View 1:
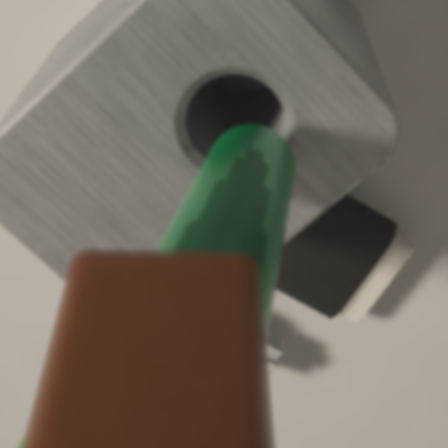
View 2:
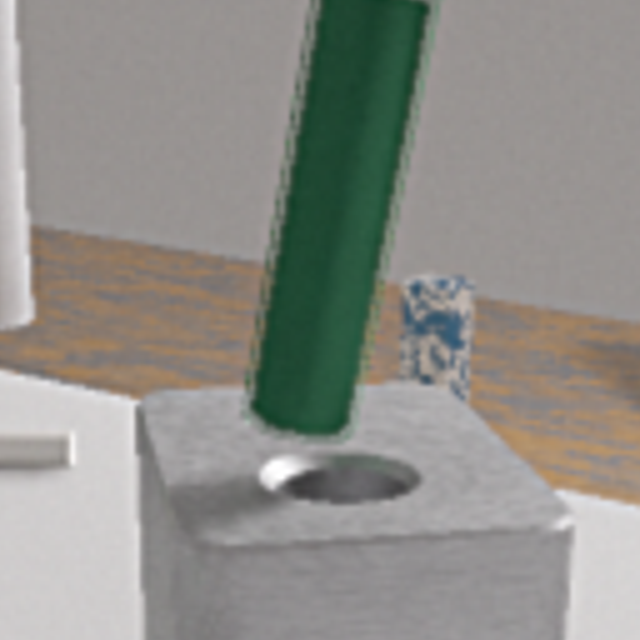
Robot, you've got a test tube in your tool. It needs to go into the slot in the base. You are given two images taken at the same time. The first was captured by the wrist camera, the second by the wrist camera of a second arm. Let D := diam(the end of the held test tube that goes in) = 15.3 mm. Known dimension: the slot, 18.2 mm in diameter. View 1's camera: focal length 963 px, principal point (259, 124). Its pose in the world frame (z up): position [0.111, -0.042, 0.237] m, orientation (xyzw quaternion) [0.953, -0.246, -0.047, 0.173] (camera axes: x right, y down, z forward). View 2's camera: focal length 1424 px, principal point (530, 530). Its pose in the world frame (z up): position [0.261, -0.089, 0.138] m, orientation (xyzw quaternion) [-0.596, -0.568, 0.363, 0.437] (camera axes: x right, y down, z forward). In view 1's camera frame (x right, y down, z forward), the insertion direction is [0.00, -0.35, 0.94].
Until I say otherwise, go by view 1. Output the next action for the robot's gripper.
Tilt the test tube's back end 5° right and 8° to the far side, pivoting on its tip. Shift the test tube 3.5 mm left and 4.8 mm to the near side. Then push it straight in.
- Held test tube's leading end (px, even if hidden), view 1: (252, 165)
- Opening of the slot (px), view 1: (234, 125)
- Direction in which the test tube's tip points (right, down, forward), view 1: [0.08, -0.21, 0.97]
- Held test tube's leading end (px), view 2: (297, 427)
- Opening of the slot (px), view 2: (341, 476)
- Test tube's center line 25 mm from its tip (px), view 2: (331, 242)
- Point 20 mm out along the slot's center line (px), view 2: (344, 331)
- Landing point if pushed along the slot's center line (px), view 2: (297, 476)
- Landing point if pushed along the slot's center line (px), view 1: (252, 150)
